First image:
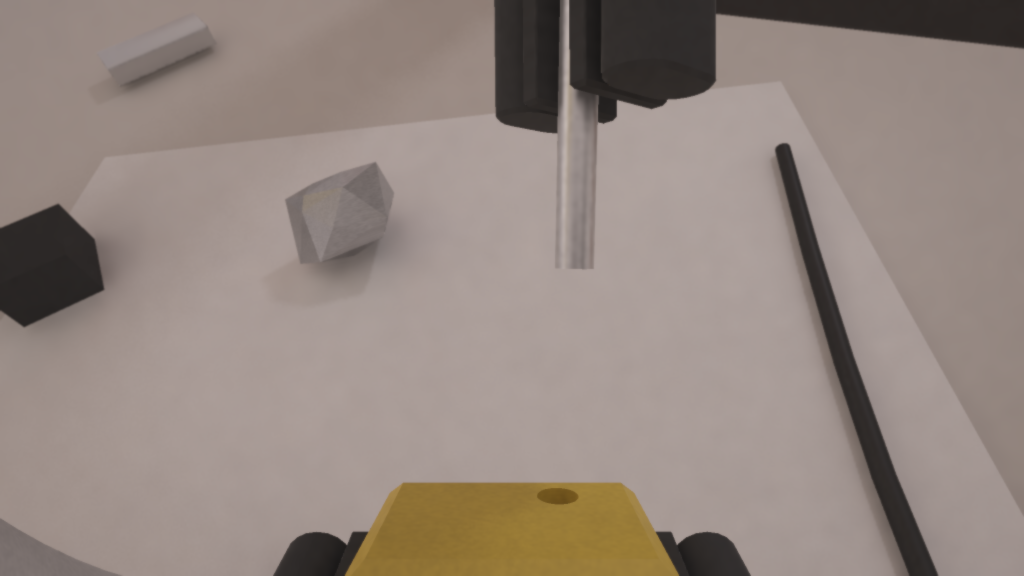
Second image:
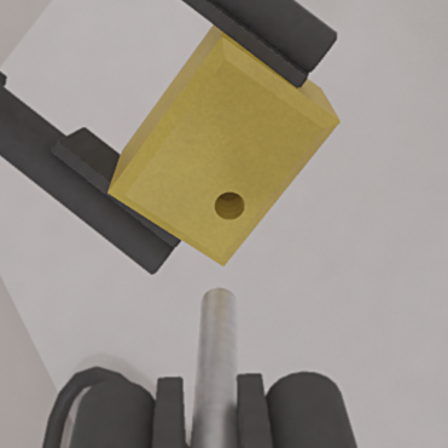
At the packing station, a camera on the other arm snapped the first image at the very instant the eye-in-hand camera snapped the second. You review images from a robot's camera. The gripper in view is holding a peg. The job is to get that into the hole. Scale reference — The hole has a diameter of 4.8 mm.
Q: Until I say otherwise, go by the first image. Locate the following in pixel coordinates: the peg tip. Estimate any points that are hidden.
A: (574, 268)
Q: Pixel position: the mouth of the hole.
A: (557, 495)
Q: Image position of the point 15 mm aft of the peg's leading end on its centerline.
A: (577, 132)
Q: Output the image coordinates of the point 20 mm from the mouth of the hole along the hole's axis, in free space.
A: (558, 323)
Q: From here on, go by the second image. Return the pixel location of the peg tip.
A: (219, 303)
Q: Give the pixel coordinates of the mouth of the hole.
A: (229, 206)
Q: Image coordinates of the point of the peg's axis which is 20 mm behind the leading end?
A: (215, 423)
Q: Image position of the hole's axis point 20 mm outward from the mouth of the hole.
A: (234, 272)
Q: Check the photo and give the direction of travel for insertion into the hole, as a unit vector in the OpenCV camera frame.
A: [-0.01, -0.28, 0.96]
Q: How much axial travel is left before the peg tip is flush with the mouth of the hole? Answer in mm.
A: 26.3 mm
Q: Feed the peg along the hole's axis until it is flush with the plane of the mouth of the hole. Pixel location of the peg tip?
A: (216, 209)
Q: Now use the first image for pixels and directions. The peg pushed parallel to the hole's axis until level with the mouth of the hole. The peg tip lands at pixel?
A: (573, 500)
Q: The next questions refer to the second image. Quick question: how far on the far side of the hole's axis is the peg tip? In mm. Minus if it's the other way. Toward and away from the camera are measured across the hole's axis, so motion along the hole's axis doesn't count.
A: +0.5
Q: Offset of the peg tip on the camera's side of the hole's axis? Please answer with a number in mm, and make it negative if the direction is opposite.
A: -0.5
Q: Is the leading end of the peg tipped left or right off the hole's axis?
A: right
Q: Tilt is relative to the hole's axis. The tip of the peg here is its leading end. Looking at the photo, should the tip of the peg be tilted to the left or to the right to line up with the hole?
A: To the left.
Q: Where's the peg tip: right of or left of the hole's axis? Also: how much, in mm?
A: left, 2.1 mm
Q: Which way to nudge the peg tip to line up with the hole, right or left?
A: right
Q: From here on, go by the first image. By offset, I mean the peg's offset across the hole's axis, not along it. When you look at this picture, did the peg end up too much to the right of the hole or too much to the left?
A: right
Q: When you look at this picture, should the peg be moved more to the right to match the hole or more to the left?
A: left
